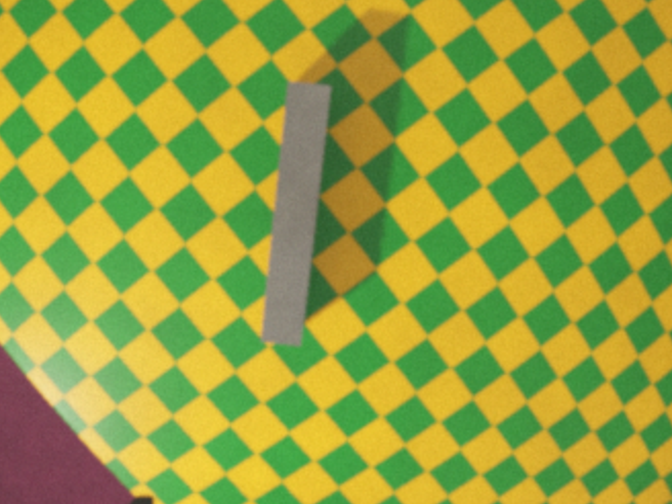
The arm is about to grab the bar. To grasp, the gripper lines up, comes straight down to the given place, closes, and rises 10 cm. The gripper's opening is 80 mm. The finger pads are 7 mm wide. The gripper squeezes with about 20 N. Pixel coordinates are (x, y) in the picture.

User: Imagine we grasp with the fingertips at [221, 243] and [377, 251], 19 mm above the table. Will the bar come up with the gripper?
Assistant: Yes.
